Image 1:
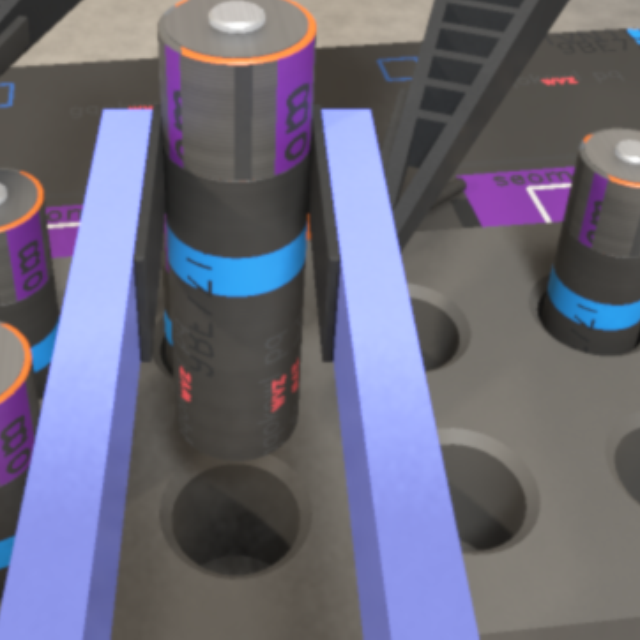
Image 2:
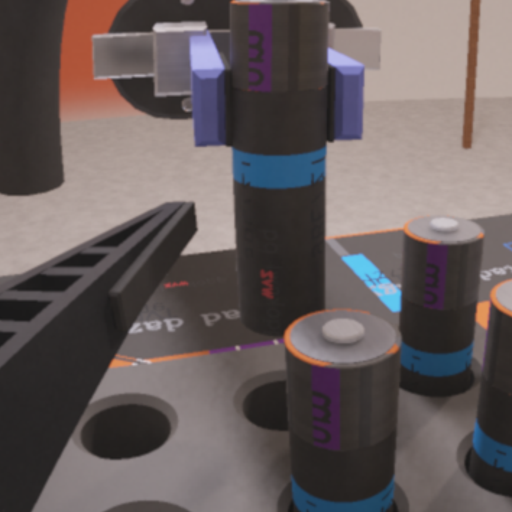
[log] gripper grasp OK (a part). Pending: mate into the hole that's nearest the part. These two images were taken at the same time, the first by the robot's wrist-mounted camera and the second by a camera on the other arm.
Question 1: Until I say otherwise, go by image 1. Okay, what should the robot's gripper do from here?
It's lined up and straight, so push it straight in.
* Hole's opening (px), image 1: (235, 509)
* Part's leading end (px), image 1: (236, 413)
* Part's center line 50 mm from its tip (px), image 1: (236, 131)
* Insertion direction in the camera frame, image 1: [0.00, 0.83, 0.55]
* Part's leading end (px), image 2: (282, 316)
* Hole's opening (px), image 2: (286, 398)
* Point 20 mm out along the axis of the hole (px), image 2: (283, 322)
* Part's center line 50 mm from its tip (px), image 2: (279, 79)
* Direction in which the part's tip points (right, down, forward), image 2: [-0.04, 0.94, 0.33]
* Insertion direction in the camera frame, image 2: [-0.04, 0.95, 0.32]
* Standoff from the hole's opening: 22 mm
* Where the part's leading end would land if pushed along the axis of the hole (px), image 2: (286, 400)
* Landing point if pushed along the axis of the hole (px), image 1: (236, 505)
